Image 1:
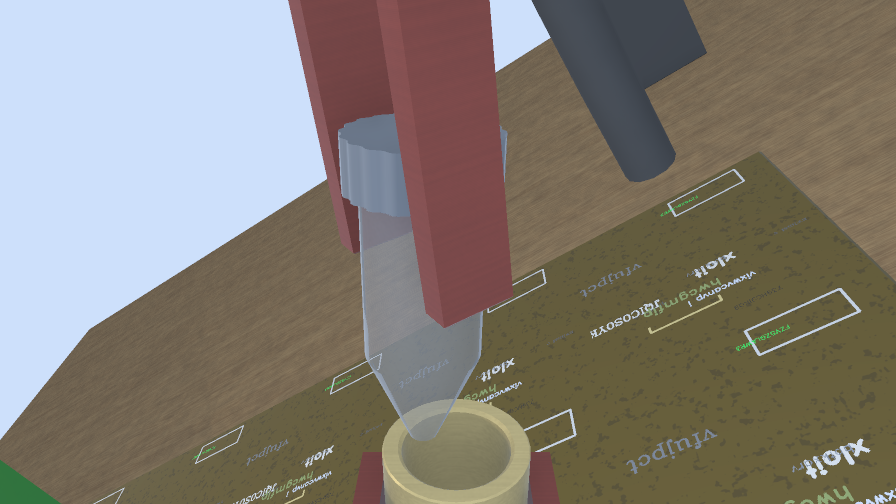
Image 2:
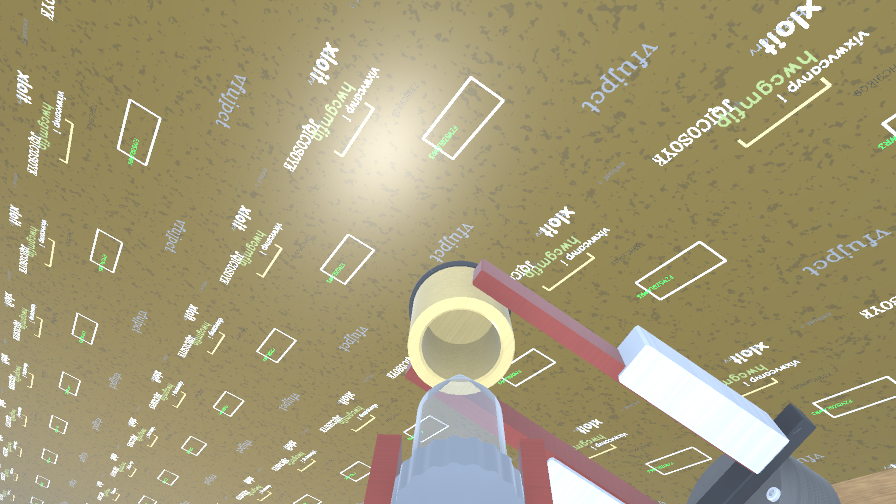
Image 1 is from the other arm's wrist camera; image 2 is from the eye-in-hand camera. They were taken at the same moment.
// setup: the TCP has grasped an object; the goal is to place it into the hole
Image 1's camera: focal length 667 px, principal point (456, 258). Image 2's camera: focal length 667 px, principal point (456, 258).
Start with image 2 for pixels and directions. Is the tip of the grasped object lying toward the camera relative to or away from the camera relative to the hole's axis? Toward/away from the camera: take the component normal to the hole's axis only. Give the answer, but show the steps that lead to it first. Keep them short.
Image 2: tip at (459, 383), hole at (461, 347)
Image 1: tip at (423, 432), hole at (456, 445)
Let g be the gap along the axis, d the offset away from image 2's camera, and s the offset to the right in image 2
s ≈ -0.8 mm
In image 2 it looks 11.3 mm out along the axis: 0.43 g + 0.9 d = 11.3
In image 1 it looks 3.0 mm out along the axis: 0.73 g - 0.4 d - 0.55 s = 3.0
Solving: g = 8.2 mm, d = 8.6 mm
Answer: Away
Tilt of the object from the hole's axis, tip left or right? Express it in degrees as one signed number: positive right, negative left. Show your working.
Tip at (459, 383)
50 mm back along its center line: (458, 473)
If it were straight, that would be at (462, 480)
The difference has a component of 3.7 px left
At about 4.03 px/mm, that's 3.7 / 4.03 = 0.9 mm
Its back end leans asin(0.9 / 50) = 1° that way, so its tip points right
Answer: 1
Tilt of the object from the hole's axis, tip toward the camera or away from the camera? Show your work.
Tip at (459, 383)
50 mm back along its center line: (458, 473)
If it were straight, that would be at (462, 480)
The difference has a component of 6.6 px toward the camera
At about 3.44 px/mm, that's 6.6 / 3.44 = 1.9 mm
Its back end leans asin(1.9 / 50) = 2° that way, so its tip points away from the camera
Answer: Away
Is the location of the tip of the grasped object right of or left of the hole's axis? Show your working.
Tip at (459, 383), hole at (461, 347)
Gap along the axis ≈ 8.1 mm
Pushed straight in, it lands at (459, 371)
Its miss has a component of 2.6 px left
Scale that way ≈ 3.04 px/mm
Offset = 2.6 / 3.04 = 0.9 mm
Answer: Left
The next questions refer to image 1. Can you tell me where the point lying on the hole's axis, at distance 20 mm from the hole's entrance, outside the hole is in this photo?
(456, 377)
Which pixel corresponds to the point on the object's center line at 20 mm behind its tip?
(423, 357)
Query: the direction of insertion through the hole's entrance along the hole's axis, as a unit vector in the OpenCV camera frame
[0.00, 0.89, 0.46]
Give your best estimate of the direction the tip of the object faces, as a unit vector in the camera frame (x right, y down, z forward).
[-0.02, 0.91, 0.42]
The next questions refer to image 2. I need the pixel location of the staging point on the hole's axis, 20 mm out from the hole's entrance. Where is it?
(462, 376)
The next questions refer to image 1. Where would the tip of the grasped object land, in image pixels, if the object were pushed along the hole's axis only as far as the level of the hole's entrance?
(424, 458)
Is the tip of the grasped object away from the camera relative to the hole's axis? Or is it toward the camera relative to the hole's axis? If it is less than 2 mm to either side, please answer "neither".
Toward
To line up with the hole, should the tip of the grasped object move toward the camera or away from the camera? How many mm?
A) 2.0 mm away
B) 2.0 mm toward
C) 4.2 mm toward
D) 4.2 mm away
D
